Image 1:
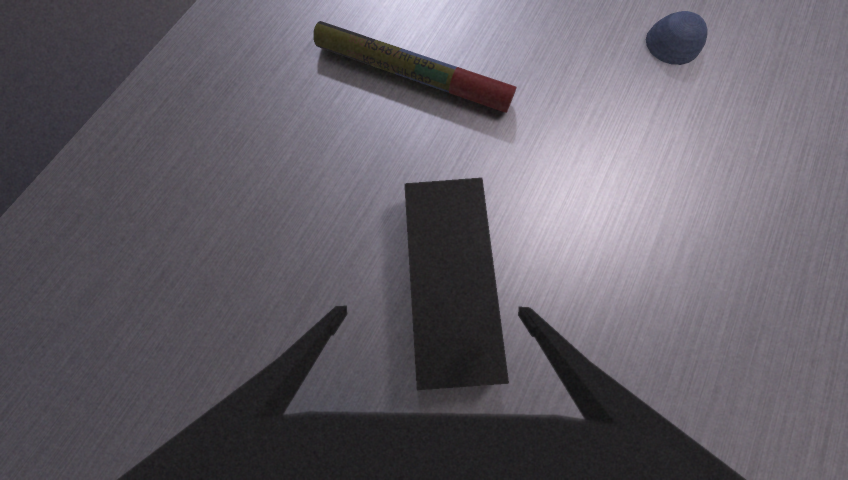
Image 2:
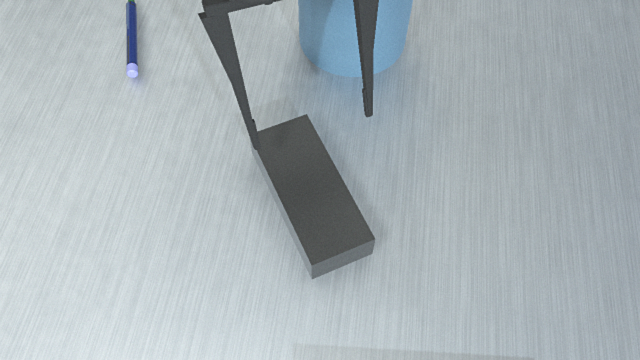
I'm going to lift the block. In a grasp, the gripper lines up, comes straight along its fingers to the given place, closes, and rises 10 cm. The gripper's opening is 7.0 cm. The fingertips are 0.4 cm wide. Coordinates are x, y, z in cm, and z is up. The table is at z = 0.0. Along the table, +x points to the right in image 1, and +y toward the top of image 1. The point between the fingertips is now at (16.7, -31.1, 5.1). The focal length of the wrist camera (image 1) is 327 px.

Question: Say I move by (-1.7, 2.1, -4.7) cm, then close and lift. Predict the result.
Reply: A finger hits the block on the way in.

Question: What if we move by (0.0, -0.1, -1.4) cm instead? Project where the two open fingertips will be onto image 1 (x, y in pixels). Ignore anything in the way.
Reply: (354, 314) and (510, 315)

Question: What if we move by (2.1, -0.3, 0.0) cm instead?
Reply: (397, 318) and (570, 319)

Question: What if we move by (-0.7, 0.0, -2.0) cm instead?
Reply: (343, 312) and (492, 313)

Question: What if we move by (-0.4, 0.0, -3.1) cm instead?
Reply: (355, 313) and (495, 314)
